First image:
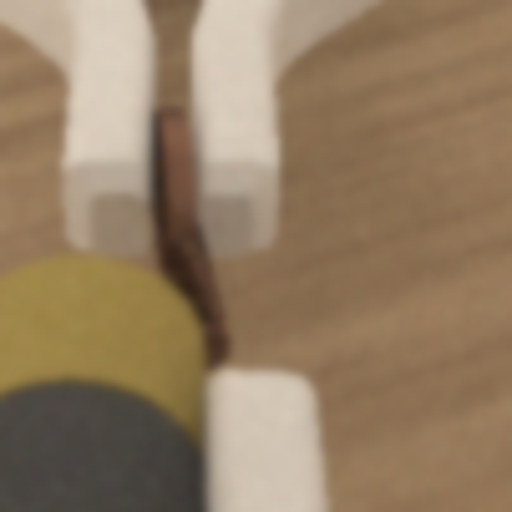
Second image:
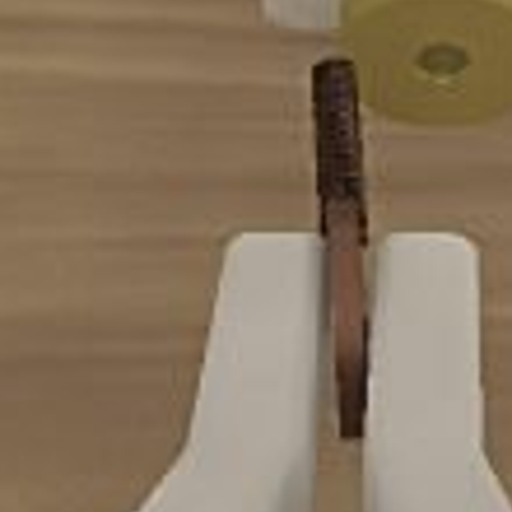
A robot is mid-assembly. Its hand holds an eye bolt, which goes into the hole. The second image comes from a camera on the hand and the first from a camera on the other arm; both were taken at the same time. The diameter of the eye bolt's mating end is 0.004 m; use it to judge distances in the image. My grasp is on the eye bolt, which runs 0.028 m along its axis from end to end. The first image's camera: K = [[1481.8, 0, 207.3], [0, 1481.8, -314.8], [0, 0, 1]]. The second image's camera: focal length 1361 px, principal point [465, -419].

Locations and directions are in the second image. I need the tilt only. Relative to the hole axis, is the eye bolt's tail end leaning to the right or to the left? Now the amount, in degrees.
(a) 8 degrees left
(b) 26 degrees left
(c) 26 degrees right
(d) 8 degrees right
d
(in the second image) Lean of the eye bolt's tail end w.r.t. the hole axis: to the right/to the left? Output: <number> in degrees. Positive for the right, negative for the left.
8
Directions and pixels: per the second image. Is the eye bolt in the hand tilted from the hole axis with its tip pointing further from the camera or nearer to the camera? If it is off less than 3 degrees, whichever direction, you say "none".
Nearer
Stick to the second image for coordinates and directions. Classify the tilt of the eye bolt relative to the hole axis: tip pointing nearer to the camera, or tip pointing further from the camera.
Nearer
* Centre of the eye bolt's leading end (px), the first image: [206, 351]
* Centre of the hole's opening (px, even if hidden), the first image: [82, 354]
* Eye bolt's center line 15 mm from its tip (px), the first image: [181, 235]
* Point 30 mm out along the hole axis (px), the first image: [102, 111]
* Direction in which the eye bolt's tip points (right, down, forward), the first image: [0.15, 0.23, -0.96]
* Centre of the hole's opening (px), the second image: [442, 62]
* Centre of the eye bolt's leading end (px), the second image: [333, 67]
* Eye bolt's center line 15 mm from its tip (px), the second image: [344, 242]
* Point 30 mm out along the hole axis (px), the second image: [438, 433]
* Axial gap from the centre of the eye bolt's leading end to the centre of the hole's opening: 0.5 mm
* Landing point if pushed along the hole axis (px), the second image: [333, 63]
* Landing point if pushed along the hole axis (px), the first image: [206, 355]
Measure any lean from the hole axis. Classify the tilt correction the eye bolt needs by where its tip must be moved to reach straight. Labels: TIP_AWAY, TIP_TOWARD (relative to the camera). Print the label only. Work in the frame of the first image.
TIP_AWAY
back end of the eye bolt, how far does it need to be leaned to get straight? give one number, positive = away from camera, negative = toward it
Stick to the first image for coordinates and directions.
-7°
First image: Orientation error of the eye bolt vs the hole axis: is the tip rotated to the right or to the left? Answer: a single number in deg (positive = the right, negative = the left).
7
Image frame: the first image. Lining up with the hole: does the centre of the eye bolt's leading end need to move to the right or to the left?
Left
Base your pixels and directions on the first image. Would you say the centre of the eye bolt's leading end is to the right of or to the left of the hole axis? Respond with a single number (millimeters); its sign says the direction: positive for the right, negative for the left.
9.4
